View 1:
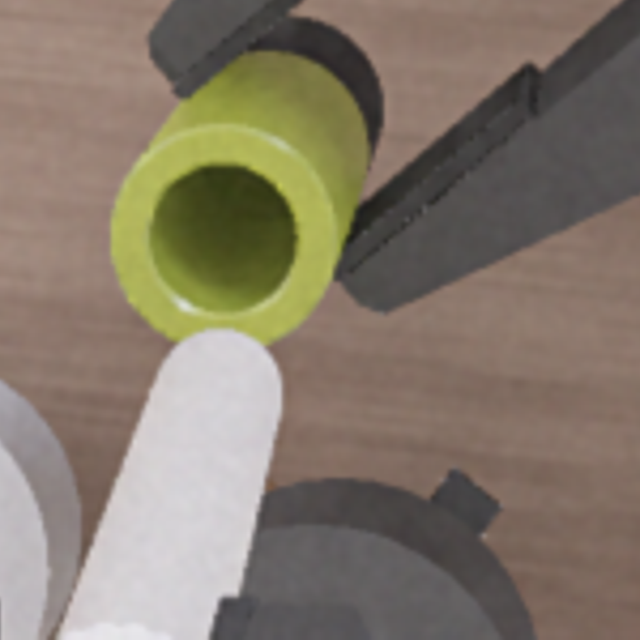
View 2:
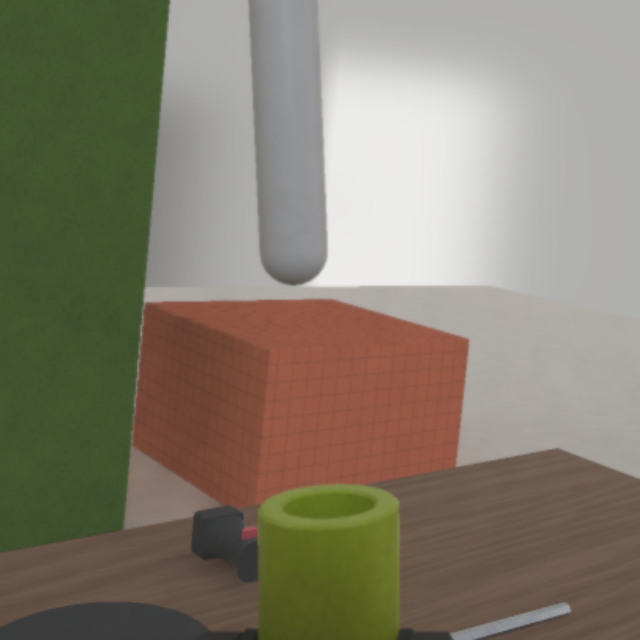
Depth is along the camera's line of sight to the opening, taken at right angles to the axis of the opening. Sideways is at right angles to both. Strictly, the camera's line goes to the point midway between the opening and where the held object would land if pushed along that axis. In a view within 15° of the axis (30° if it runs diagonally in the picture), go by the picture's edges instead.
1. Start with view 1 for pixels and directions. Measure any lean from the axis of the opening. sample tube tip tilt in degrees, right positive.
-2

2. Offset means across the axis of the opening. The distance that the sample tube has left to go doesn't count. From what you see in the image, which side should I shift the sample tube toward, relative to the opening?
The left

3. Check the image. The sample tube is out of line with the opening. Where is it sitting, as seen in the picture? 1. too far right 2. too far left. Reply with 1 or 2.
1

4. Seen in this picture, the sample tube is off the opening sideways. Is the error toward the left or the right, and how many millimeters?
Toward the right, 4.2 mm
